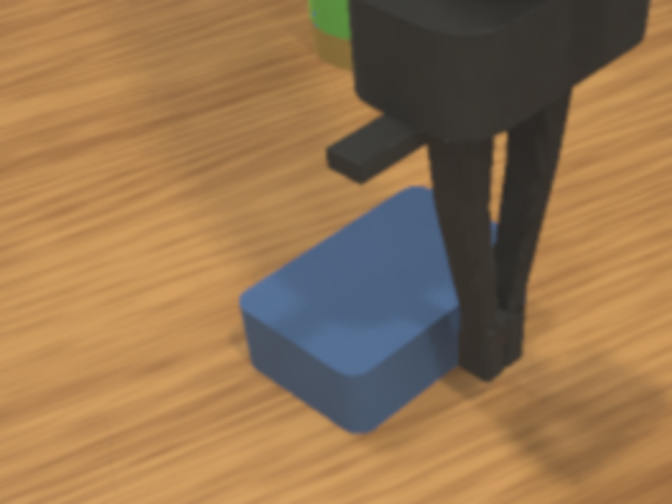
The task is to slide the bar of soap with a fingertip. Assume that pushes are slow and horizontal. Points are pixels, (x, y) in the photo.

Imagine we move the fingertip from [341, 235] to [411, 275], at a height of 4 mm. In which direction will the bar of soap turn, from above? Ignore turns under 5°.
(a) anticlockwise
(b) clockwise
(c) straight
b

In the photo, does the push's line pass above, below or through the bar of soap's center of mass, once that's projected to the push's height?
Above it

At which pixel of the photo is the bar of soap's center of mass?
[389, 303]
